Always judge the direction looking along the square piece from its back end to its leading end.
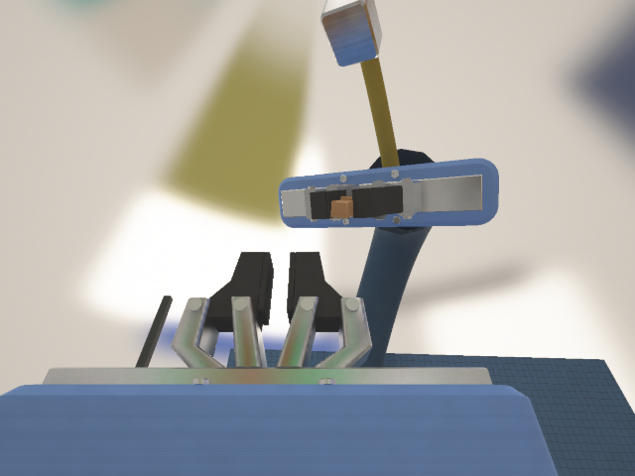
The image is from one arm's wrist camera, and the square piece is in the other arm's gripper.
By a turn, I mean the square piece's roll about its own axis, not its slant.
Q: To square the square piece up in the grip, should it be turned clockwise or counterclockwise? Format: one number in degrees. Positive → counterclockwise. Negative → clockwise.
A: -7
